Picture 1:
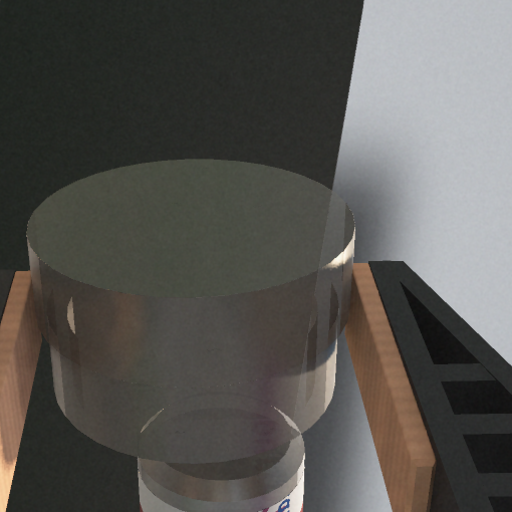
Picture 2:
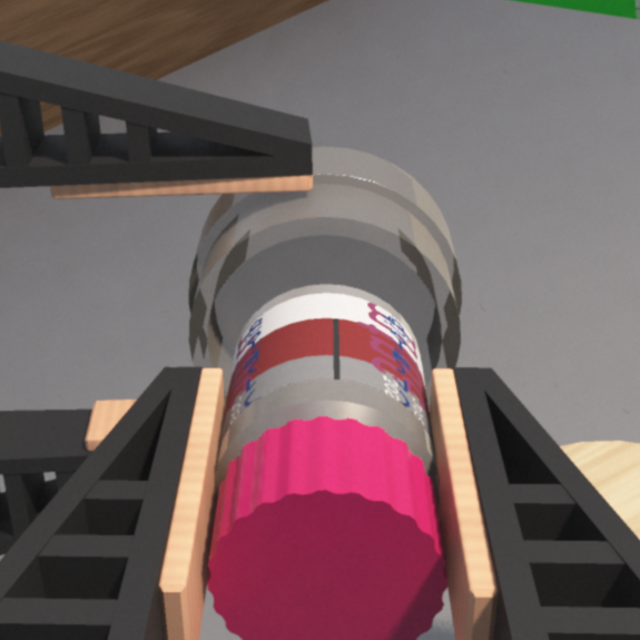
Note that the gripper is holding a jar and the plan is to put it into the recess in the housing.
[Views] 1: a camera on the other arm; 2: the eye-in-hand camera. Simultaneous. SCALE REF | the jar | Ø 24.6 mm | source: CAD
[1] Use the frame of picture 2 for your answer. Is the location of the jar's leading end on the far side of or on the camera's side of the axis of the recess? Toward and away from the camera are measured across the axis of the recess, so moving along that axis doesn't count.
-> camera's side

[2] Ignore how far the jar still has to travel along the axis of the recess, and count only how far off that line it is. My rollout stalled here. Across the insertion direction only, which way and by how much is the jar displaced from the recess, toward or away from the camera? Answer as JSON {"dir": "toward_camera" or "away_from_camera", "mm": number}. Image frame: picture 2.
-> {"dir": "toward_camera", "mm": 4}

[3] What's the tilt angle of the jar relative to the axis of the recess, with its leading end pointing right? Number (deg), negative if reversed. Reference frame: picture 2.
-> 0

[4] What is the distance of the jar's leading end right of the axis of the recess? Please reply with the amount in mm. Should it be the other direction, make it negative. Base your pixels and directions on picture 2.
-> 0
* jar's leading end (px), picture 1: [220, 432]
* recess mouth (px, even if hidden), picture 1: [193, 372]
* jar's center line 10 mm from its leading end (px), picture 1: [220, 486]
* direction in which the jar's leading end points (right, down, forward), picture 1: [-0.03, -0.91, -0.42]
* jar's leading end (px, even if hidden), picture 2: [326, 359]
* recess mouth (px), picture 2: [323, 342]
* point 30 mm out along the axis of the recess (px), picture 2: [322, 468]
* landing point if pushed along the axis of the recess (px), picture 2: [326, 319]
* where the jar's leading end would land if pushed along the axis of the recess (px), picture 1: [219, 370]

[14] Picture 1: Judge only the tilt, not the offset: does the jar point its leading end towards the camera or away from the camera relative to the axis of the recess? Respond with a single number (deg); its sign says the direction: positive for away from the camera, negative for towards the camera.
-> 0
